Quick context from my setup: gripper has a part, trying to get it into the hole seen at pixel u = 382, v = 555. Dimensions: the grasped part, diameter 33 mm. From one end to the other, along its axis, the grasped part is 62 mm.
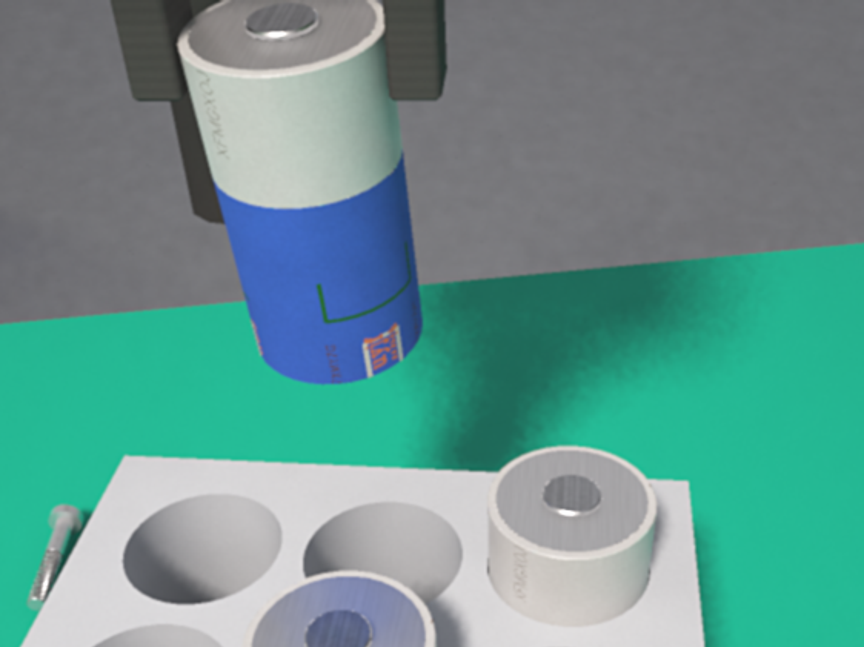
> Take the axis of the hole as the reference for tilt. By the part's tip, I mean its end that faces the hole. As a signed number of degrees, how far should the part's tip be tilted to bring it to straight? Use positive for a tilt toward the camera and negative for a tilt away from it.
+5.7°
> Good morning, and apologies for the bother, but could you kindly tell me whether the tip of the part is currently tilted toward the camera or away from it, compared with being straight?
Away
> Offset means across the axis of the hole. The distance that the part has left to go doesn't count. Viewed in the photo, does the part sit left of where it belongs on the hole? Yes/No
Yes
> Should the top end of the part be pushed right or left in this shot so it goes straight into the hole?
Right.
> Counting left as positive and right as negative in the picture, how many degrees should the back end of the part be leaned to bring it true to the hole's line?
-3.0°
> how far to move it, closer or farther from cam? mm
closer, 21.1 mm
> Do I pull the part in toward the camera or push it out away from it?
Pull it in toward the camera, 21.1 mm.
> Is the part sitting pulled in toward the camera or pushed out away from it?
Pushed out away from the camera, 21.1 mm.
